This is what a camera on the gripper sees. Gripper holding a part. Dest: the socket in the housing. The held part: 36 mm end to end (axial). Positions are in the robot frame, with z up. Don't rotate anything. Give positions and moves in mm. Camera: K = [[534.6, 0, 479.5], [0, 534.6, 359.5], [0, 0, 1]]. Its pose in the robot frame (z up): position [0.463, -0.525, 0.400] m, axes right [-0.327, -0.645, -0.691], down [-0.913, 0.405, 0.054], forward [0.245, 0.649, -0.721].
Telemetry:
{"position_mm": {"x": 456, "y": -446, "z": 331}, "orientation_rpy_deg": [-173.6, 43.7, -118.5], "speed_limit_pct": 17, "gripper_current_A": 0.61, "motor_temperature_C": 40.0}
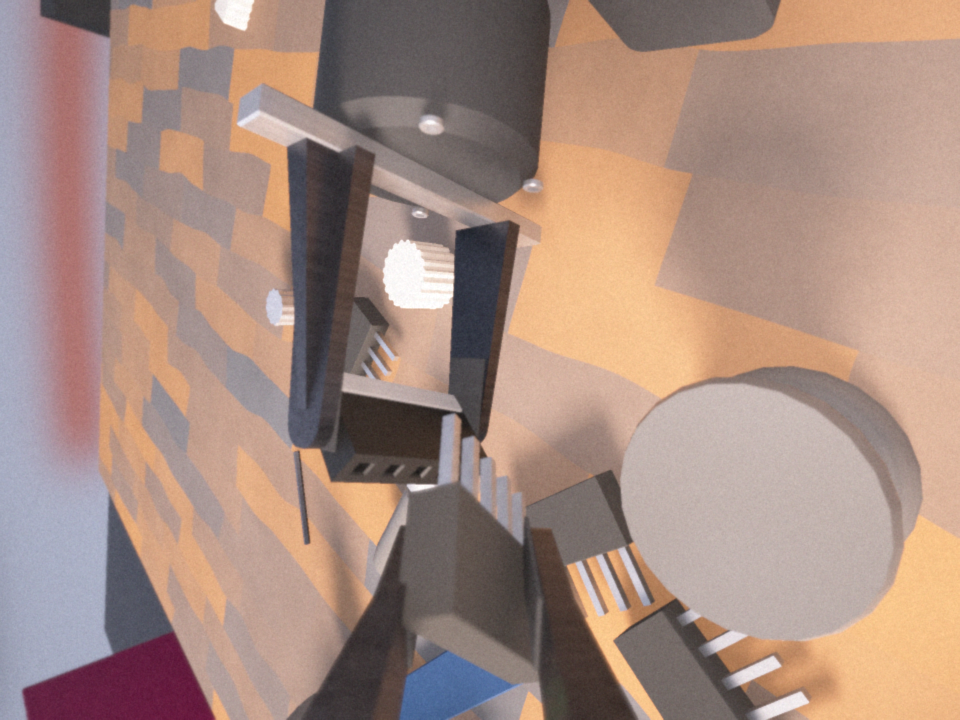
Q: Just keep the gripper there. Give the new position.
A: {"x": 456, "y": -446, "z": 331}
